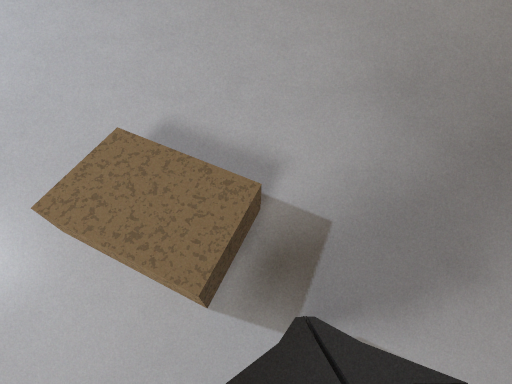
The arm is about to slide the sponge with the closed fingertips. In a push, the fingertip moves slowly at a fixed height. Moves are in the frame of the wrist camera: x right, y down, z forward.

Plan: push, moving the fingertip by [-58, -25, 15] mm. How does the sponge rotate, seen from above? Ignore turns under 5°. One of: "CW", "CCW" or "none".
CW

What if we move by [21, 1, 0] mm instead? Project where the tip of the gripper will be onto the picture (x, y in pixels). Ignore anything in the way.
[353, 333]

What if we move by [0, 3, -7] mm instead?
[307, 346]

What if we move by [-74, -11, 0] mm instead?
[129, 304]
